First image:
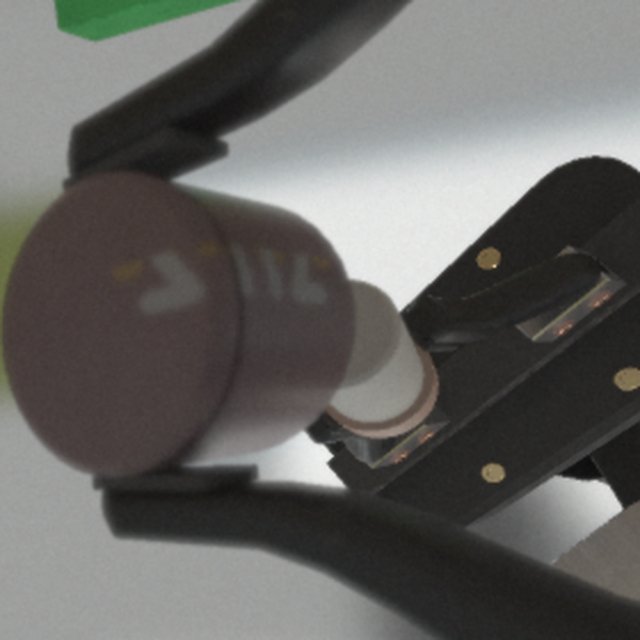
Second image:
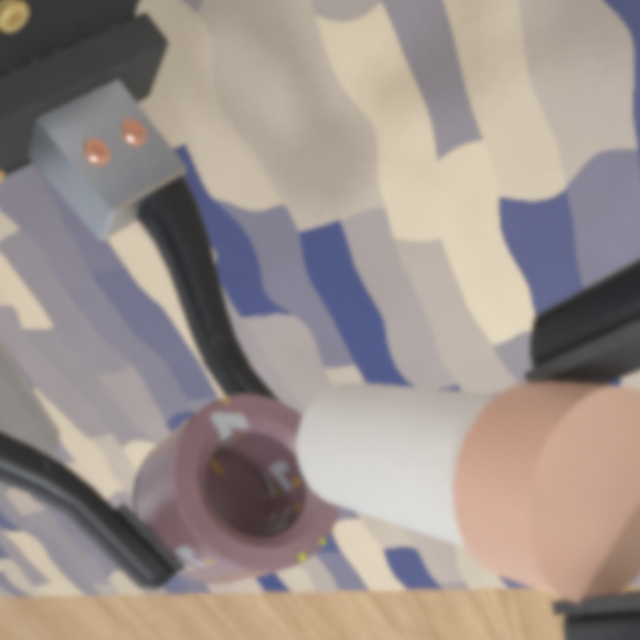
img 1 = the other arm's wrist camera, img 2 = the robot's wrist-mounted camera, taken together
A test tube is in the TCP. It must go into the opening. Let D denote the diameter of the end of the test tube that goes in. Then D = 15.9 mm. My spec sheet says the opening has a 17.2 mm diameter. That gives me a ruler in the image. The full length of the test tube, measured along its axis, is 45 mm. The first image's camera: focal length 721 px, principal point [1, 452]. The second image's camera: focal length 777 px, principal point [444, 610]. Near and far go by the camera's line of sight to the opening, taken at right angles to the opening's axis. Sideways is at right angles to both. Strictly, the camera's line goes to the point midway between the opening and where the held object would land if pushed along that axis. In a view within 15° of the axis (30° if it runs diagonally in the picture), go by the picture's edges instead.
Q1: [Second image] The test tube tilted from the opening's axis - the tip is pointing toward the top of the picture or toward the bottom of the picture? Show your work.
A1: Tip at [348, 444]
30 mm back along its center line: [498, 475]
If it were straight, that would be at [493, 374]
The difference has a component of 92.6 px toward the bottom of the picture
At about 10.06 px/mm, that's 92.6 / 10.06 = 9.2 mm
Its rear end leans asin(9.2 / 30) = 18° that way, so its tip points toward the top of the picture
Final answer: Up

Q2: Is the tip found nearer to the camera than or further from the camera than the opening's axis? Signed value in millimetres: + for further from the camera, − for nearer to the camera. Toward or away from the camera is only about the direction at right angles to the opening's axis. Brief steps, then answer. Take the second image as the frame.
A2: The second image: tip at [348, 444], opening at [262, 482]
The first image: tip at [336, 332], opening at [232, 331]
Let g be the gap along the axis, d the offset away from the second image's camera, and s the offset downward in the second image
s ≈ 0.5 mm
In the second image it looks 12.1 mm out along the axis: 0.44 g + 0.9 d = 12.1
In the first image it looks 13.9 mm out along the axis: 0.53 g - 0.35 d - 0.77 s = 13.9
Solving: g = 27.1 mm, d = 0.2 mm
Final answer: 0.2

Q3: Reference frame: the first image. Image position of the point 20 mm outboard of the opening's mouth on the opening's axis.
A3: [315, 333]

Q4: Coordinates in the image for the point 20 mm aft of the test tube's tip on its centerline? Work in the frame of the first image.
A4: [359, 361]

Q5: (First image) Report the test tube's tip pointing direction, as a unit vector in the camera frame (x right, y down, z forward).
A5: [-0.57, -0.10, -0.82]

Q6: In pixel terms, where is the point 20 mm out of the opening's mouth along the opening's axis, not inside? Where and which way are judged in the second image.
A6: [319, 454]

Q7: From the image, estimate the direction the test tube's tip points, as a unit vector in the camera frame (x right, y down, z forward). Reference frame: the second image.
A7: [-0.60, -0.27, 0.75]

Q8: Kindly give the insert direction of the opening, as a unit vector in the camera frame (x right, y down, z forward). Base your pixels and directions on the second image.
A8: [-0.58, 0.06, 0.81]

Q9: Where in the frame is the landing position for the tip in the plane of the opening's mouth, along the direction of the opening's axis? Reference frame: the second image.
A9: [266, 484]

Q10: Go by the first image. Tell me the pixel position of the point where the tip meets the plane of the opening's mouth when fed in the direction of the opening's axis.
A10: [227, 330]

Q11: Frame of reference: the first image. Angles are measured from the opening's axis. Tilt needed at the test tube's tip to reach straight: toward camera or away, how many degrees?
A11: Away, 14°

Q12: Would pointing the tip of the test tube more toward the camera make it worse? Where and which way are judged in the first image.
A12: Yes
